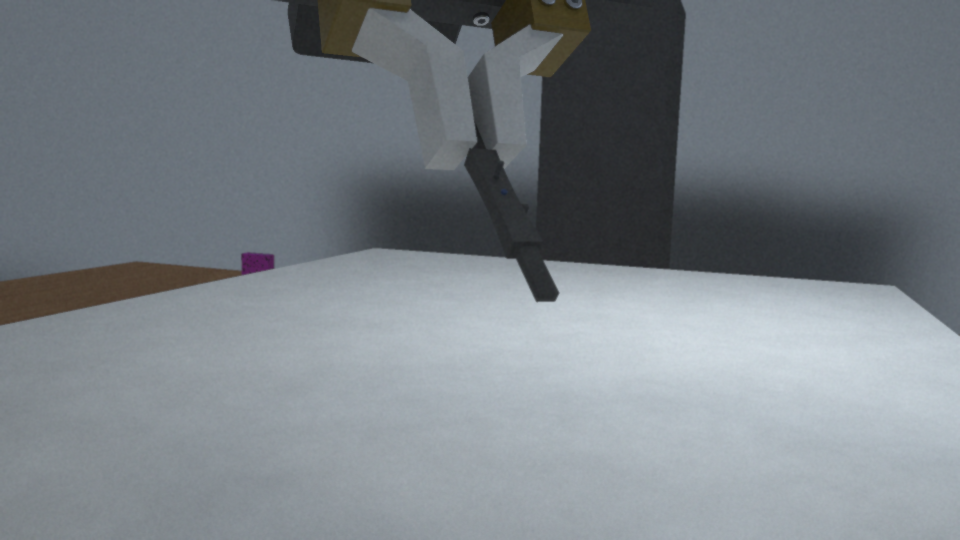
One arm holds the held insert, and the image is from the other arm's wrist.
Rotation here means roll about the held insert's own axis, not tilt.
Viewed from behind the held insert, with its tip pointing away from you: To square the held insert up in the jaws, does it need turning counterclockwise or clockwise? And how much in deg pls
0°

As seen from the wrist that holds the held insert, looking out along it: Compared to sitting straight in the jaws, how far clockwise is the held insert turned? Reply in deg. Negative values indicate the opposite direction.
0
